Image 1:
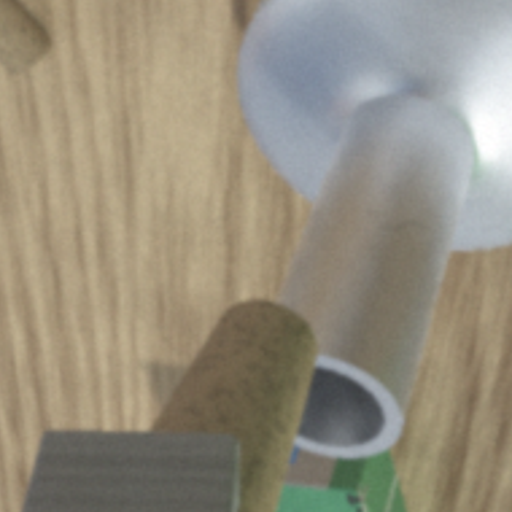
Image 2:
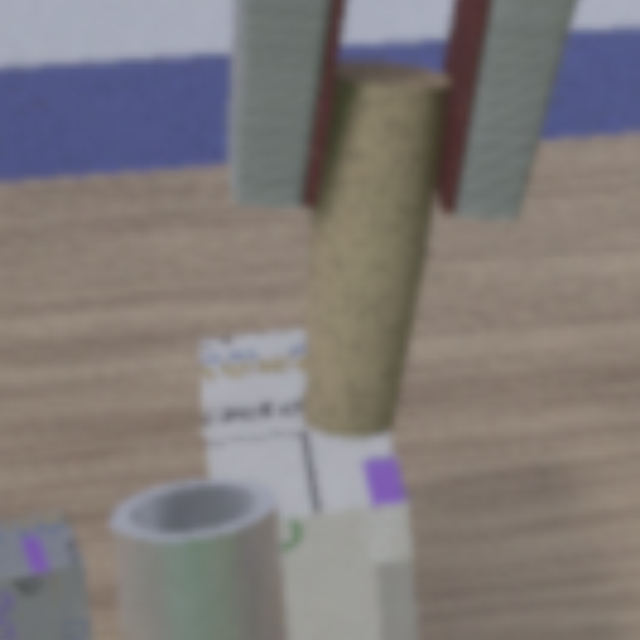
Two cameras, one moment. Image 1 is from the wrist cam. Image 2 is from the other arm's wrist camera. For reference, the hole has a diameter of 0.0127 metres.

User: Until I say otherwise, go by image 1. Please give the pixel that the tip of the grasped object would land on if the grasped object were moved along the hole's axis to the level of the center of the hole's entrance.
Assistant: (286, 292)
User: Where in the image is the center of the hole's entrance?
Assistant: (322, 407)
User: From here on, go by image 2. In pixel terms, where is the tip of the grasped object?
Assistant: (348, 423)
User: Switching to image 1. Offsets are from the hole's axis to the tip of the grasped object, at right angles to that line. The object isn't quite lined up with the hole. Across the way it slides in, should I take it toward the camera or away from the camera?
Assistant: away
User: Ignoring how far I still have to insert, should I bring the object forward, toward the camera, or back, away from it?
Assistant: I should bring it back.
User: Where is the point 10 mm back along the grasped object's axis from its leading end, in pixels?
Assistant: (232, 421)
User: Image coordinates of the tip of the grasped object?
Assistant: (267, 341)
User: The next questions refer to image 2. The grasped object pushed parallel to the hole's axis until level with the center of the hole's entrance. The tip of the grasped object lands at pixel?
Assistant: (352, 474)
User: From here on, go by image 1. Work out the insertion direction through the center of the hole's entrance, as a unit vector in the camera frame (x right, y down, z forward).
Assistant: [0.25, -0.62, 0.74]
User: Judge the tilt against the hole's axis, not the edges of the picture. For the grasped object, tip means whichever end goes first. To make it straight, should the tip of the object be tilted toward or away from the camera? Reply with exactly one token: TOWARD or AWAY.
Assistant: TOWARD
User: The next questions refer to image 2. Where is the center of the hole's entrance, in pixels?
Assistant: (194, 508)
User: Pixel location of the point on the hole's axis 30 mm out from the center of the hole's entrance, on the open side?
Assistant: (169, 225)
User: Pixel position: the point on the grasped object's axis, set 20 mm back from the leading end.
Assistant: (369, 240)
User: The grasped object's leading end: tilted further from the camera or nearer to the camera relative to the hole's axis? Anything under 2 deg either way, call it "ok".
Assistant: ok
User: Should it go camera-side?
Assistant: Yes.
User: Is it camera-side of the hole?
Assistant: No.
